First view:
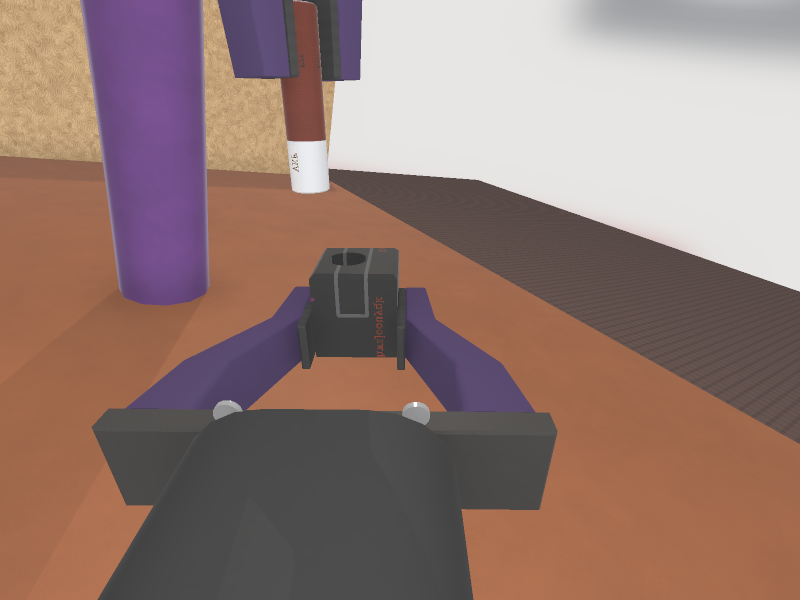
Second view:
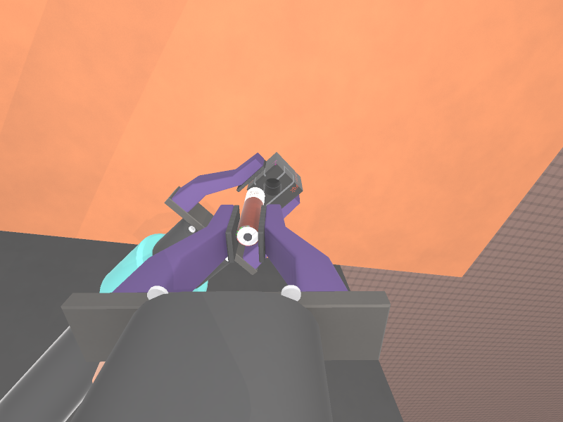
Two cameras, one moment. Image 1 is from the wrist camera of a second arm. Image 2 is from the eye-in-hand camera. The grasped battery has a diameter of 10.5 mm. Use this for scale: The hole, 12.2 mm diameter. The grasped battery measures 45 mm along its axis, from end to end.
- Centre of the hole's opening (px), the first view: (347, 258)
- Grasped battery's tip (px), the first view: (311, 190)
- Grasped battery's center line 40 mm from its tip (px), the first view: (296, 23)
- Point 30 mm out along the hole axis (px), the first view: (342, 159)
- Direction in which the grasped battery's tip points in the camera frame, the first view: [0.00, 0.90, 0.43]
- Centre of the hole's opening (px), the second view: (272, 187)
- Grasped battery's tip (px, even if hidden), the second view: (255, 195)
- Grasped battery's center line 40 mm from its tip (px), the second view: (248, 231)
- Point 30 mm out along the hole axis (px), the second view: (271, 207)
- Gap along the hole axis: 22.1 mm
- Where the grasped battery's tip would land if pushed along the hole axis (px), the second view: (258, 181)
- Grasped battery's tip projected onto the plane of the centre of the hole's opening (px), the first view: (317, 263)
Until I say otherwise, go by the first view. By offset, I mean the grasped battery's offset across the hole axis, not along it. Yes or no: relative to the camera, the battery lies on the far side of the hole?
No
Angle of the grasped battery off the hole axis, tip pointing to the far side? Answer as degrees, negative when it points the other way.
0.0
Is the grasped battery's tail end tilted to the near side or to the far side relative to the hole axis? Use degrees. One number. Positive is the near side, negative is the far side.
0.0
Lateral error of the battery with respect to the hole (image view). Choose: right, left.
Left
